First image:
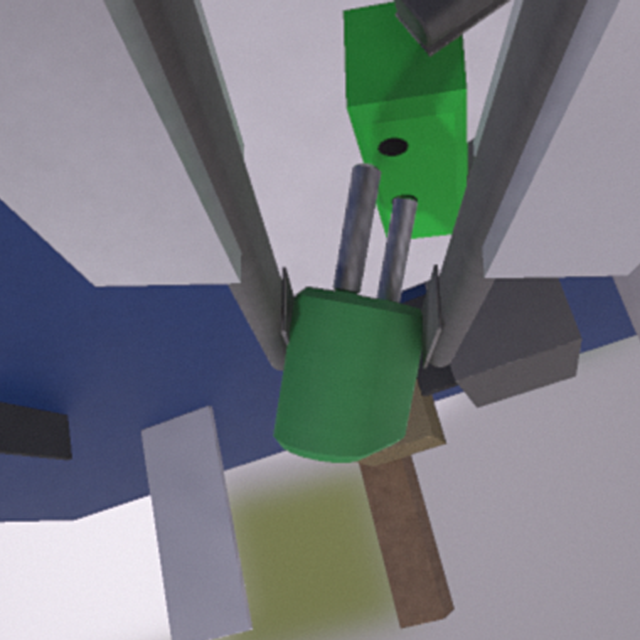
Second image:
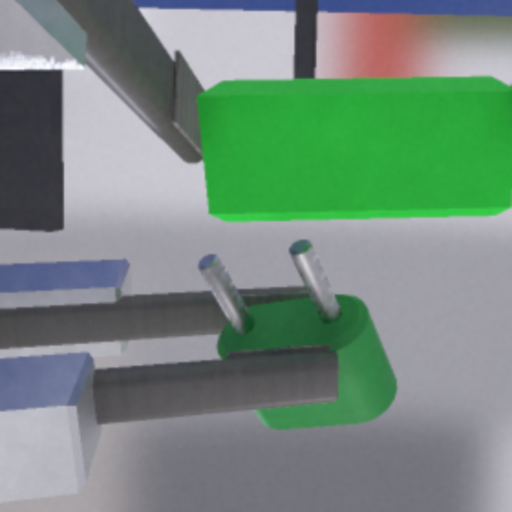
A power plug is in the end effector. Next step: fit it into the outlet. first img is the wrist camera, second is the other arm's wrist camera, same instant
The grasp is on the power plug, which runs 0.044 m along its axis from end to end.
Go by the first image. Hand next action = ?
Swing the power plug's back end 13° right and 18° to the near side, pivoting on its tip. Roll it 11° clockwise, as seen from its back end. Shift the power plug 2.0 mm right and 14.8 mm to the far side. Then guide it straight in.

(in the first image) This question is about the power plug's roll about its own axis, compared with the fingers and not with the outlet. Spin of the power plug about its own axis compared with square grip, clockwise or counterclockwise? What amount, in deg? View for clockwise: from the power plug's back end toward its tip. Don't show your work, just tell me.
Counterclockwise, 23°

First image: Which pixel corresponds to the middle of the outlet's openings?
[399, 176]

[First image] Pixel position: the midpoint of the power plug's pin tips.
[388, 184]

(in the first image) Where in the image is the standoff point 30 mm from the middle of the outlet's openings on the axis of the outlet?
[406, 324]

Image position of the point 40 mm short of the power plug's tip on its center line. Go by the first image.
[347, 418]

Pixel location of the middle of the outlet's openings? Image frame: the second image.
[330, 199]

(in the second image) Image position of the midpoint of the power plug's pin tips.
[252, 252]

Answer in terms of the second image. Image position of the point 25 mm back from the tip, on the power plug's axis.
[298, 342]

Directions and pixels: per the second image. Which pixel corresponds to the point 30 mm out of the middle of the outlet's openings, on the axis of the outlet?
[335, 344]

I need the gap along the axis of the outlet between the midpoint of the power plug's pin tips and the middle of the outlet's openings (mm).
10.3 mm

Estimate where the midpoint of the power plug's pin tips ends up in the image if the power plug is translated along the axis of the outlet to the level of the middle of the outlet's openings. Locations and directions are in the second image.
[247, 200]

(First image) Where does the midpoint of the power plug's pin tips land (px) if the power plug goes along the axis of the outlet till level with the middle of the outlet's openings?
[386, 128]

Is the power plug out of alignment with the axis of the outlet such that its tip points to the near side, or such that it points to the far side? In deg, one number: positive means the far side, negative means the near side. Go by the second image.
-14
